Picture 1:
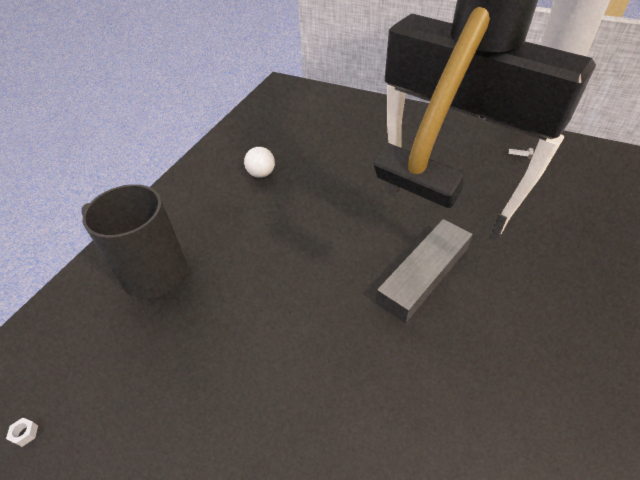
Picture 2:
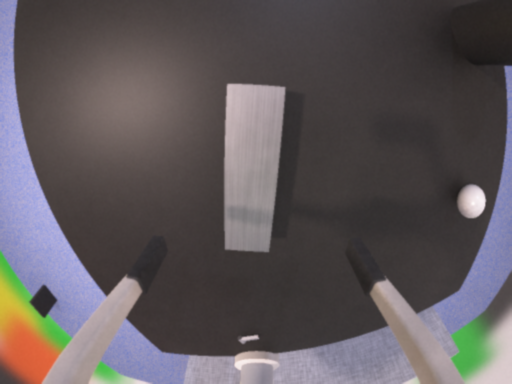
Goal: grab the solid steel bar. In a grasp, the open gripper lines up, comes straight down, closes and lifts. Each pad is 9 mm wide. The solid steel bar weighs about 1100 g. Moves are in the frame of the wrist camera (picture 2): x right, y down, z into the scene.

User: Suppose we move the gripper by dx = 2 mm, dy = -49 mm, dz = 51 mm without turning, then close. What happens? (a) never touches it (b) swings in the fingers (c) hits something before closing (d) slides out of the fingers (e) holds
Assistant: e

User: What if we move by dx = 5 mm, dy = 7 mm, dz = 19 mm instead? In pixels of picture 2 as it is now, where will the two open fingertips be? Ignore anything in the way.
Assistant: (185, 247) and (341, 248)

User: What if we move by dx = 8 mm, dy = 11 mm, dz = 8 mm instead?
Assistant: (184, 259) and (351, 258)

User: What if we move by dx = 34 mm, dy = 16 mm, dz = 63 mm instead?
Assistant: (232, 246) and (350, 244)

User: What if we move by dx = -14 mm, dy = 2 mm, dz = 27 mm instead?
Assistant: (164, 237) and (312, 241)
